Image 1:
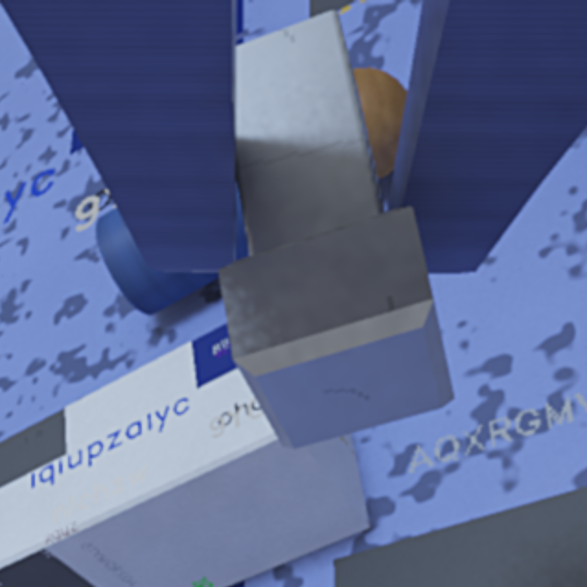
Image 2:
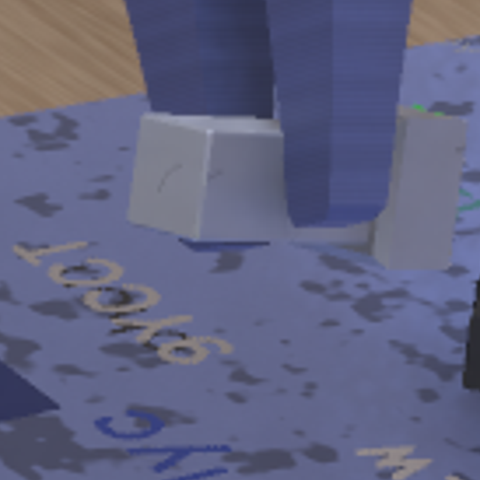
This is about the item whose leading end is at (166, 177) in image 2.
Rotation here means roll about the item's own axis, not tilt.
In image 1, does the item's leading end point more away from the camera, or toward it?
away
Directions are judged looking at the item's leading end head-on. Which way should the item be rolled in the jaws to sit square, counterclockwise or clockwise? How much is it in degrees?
counterclockwise, 16°
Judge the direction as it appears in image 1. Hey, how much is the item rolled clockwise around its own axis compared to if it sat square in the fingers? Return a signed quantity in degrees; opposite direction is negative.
-16
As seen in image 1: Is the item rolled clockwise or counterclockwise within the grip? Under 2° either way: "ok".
counterclockwise
